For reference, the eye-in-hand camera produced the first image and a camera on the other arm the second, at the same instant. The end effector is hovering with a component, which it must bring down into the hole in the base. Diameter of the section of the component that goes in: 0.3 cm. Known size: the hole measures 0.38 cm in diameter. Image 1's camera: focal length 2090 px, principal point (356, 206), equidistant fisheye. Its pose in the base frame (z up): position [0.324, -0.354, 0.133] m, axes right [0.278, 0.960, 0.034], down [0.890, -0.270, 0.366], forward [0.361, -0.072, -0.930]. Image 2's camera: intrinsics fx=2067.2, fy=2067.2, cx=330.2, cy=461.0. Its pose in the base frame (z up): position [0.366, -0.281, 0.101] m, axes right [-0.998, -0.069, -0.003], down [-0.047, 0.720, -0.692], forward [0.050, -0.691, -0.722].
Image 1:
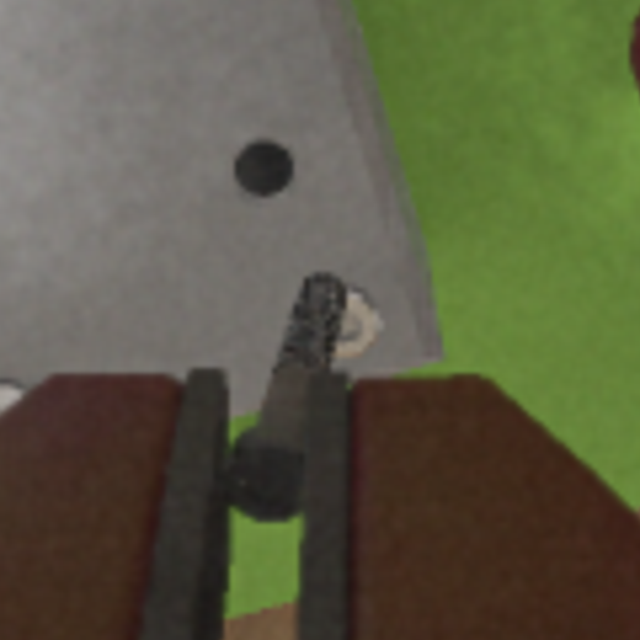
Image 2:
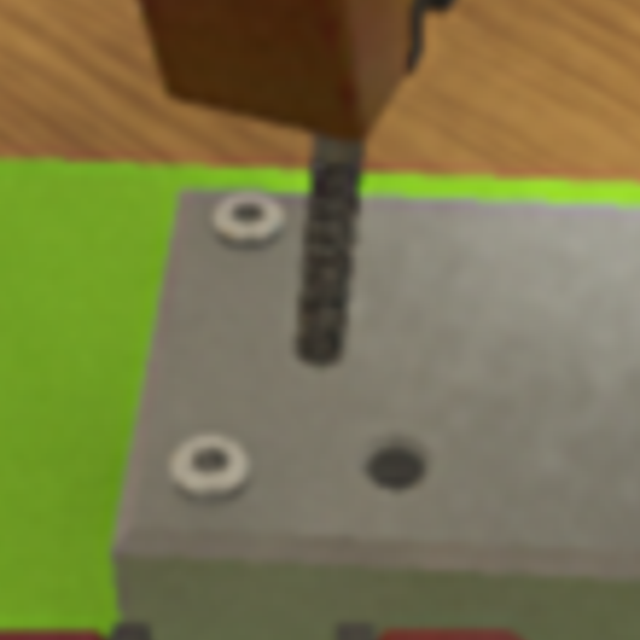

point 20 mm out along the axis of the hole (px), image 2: (402, 207)
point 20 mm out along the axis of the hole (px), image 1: (261, 301)
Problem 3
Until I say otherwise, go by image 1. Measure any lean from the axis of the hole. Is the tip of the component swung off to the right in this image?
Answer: Yes.
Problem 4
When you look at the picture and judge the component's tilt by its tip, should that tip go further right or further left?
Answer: The tip should go further left.
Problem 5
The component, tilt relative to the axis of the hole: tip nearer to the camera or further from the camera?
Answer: further
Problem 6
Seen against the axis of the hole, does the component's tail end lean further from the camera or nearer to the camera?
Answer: nearer
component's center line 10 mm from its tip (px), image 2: (333, 205)
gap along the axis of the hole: 11.1 mm
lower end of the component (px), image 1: (323, 294)
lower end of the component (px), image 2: (319, 353)
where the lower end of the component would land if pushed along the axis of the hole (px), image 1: (320, 224)
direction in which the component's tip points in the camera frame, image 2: [-0.08, 0.76, 0.64]
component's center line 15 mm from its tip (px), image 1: (292, 400)
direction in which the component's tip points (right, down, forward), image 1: [0.09, -0.33, 0.94]
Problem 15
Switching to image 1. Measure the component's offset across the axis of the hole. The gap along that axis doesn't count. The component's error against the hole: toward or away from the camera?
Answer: Away
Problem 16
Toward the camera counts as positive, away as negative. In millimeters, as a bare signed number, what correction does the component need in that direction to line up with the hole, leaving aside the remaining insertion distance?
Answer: 3.6
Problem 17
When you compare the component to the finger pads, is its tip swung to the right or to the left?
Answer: right
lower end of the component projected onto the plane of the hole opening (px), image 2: (320, 487)
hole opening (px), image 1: (264, 171)
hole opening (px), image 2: (395, 462)
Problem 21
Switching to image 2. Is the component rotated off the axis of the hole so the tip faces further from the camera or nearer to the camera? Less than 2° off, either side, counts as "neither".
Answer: nearer
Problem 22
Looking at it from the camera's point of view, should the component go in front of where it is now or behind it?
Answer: behind
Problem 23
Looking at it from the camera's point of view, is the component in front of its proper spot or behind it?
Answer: front
